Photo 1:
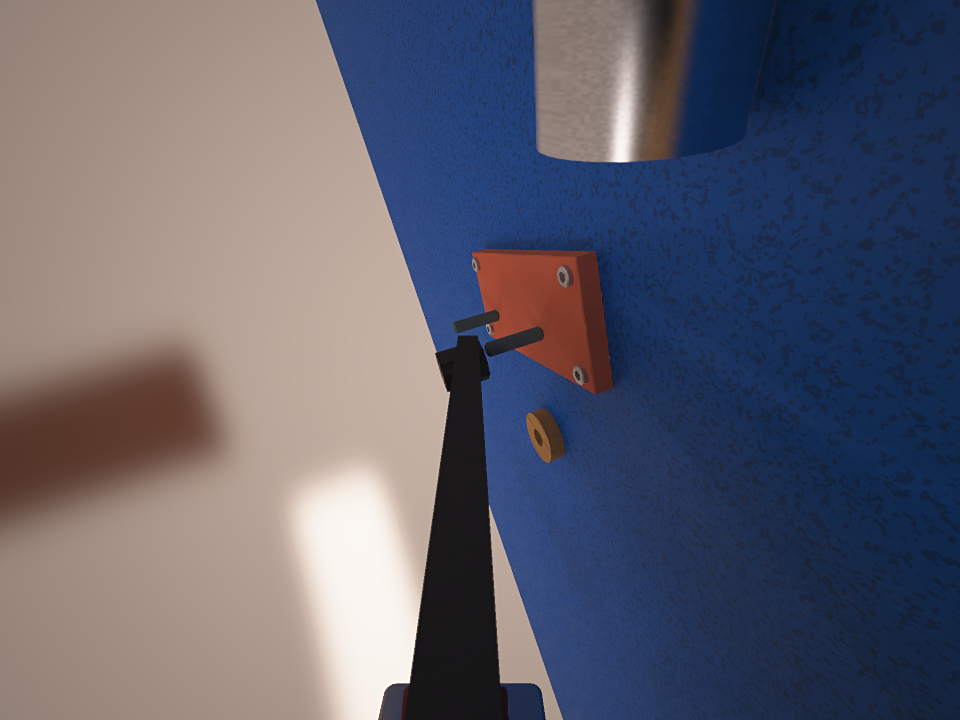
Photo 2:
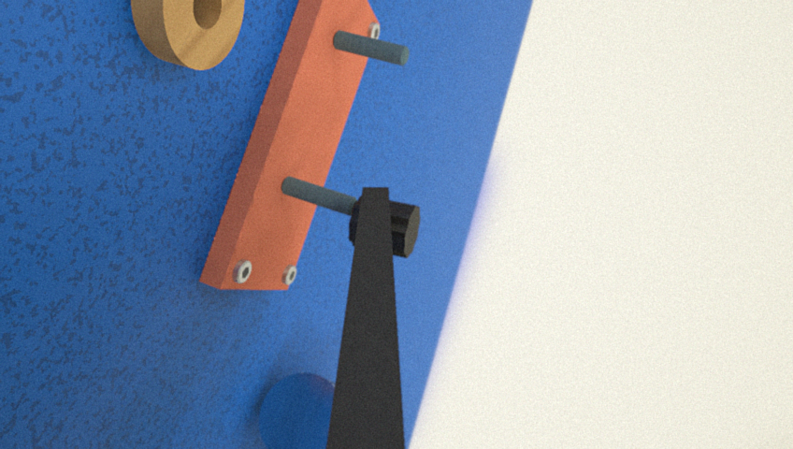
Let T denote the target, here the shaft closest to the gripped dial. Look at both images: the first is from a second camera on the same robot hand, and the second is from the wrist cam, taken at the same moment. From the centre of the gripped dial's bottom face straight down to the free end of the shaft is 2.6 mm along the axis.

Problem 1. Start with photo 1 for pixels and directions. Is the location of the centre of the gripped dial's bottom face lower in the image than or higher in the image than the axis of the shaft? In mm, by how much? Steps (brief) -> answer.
Leading end at [483, 358], shaft at [486, 350]
Gap along the axis ≈ 2.6 mm
Pushed straight on, it lands at [490, 356]
Its miss has a component of 7.1 px down in the image
Scale that way ≈ 2.87 px/mm
Offset = 7.1 / 2.87 = 2.5 mm
Answer: 2.5 mm lower
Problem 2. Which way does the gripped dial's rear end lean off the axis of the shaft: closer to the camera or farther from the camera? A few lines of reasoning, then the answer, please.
Leading end at [483, 358]
10 mm back along its center line: [456, 367]
If it were straight, that would be at [456, 367]
The difference has a component of 0.6 px farther from the camera
At about 0.55 px/mm, that's 0.6 / 0.55 = 1.1 mm
Its rear end leans asin(1.1 / 10) = 6° that way, so its leading end points closer to the camera
Answer: Farther
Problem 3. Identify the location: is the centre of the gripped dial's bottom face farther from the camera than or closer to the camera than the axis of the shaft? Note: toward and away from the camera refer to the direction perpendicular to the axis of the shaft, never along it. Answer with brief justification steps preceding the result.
Photo 1: leading end at [483, 358], shaft at [486, 350]
Photo 2: leading end at [358, 220], shaft at [354, 207]
Let g be the gap along the axis, d the offset away from photo 1's camera, and s the offset downward in photo 1
s ≈ 2.5 mm
In photo 1 it looks 1.8 mm out along the axis: 0.96 g + 0.26 d = 1.8
In photo 2 it looks 3.0 mm across the axis (down is positive): -0.96 d + 0.27 s = 3.0
Solving: g = 2.5 mm, d = -2.4 mm
Answer: Closer
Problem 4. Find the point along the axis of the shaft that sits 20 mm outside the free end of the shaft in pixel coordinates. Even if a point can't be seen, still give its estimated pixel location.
[432, 367]
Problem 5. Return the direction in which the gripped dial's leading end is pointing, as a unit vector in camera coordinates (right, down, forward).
[0.94, -0.30, 0.14]
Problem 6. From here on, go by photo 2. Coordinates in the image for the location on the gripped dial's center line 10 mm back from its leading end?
[393, 227]
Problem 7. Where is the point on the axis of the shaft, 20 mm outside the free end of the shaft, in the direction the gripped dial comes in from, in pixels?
[423, 229]
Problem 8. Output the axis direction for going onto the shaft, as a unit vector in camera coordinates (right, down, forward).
[-0.92, -0.30, 0.24]
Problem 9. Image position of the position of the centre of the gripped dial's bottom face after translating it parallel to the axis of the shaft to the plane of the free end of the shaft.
[349, 217]
